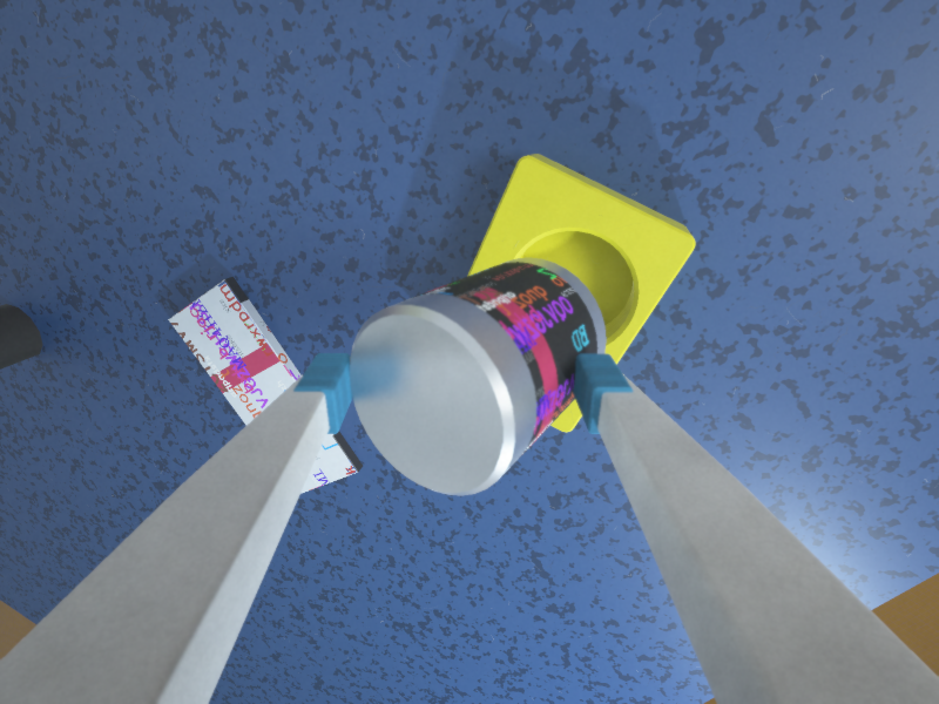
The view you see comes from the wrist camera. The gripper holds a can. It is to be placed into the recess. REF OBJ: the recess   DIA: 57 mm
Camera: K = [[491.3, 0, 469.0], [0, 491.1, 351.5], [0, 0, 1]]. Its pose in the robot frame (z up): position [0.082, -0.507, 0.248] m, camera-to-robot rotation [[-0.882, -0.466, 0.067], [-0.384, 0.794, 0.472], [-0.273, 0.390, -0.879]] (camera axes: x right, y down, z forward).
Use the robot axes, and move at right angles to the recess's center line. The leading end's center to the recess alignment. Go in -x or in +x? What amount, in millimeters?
-x, 7 mm
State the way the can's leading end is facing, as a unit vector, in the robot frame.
[-0.28, -0.11, -0.95]
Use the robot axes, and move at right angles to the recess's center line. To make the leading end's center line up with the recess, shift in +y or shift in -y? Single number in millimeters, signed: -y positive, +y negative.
3
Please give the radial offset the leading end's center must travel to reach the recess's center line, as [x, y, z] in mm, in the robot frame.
[-7.3, -3.1, 0.0]
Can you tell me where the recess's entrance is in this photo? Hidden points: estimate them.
(569, 294)
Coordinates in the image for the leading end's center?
(535, 330)
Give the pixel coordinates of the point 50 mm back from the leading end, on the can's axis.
(460, 380)
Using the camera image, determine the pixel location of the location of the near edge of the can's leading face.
(556, 267)
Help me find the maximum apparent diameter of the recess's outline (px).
125 px
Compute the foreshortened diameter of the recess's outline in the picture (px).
119 px
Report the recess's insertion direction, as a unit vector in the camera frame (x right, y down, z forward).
[0.27, -0.39, 0.88]
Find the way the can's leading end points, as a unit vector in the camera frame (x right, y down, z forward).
[0.55, -0.33, 0.77]
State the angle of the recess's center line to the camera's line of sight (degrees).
17 degrees
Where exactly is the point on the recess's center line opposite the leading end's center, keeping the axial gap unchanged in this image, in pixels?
(556, 333)
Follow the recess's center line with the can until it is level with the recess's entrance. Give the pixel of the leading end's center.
(551, 292)
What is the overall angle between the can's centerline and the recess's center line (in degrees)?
17 degrees
